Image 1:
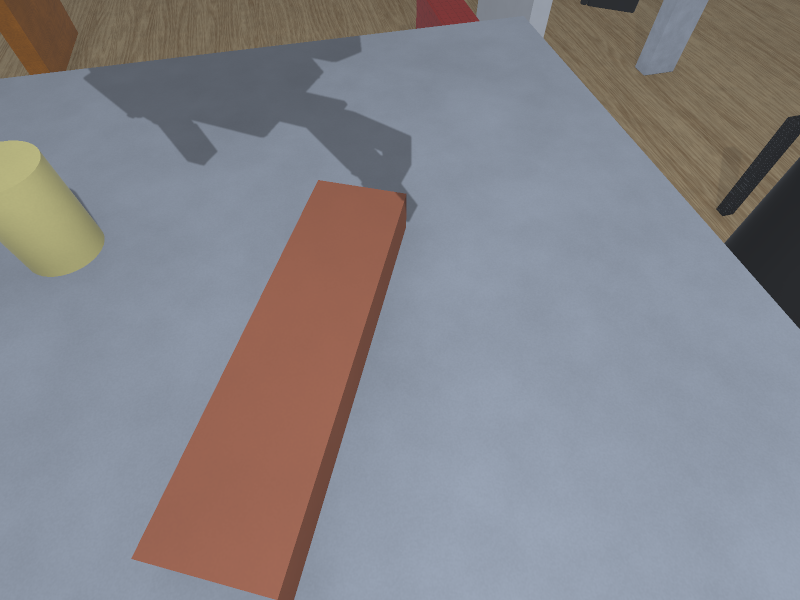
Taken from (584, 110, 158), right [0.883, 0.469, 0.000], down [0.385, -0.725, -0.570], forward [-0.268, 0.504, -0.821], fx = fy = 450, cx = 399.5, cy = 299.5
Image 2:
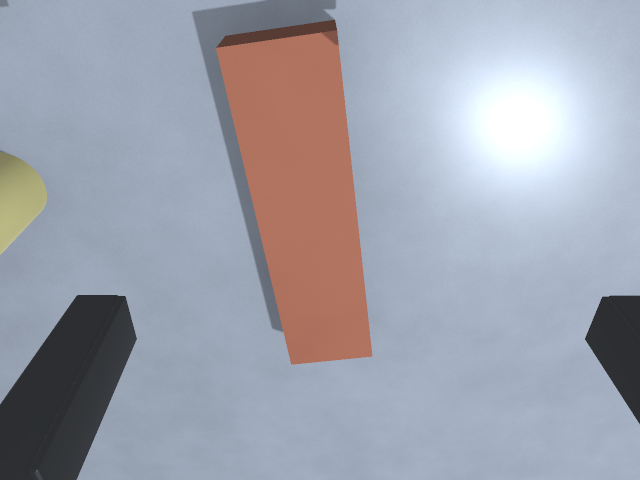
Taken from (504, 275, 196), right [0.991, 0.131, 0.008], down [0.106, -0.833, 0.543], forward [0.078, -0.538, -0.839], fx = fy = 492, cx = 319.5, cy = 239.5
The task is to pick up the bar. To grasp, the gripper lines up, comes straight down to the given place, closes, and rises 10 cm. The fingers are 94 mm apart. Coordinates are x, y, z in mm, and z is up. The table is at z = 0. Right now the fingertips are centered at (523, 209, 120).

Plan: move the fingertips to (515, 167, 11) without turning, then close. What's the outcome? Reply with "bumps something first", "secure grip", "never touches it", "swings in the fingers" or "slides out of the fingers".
secure grip
